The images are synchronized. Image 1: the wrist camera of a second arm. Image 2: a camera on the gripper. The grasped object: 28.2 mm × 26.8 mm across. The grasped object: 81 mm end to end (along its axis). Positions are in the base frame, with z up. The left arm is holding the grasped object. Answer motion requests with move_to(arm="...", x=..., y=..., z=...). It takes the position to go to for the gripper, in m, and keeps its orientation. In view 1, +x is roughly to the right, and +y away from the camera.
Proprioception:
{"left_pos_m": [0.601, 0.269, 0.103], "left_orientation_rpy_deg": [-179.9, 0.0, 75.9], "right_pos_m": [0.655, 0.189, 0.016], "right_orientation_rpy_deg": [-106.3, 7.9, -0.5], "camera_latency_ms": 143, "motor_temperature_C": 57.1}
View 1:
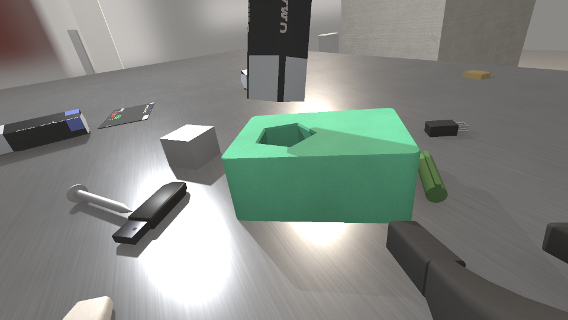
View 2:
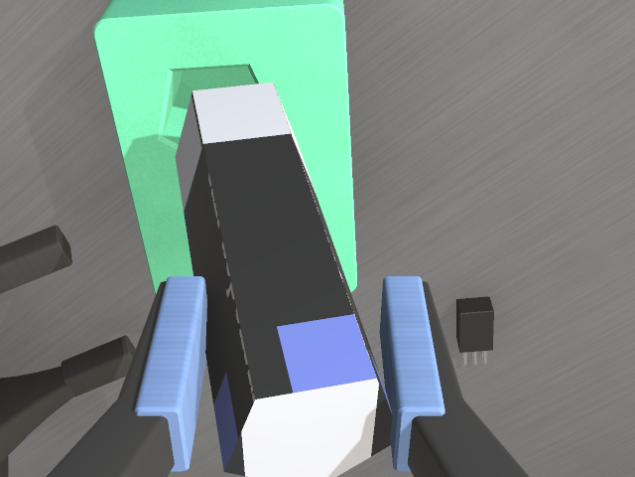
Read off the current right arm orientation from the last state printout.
[-106.3, 7.9, -0.5]
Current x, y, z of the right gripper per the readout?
[0.655, 0.189, 0.016]
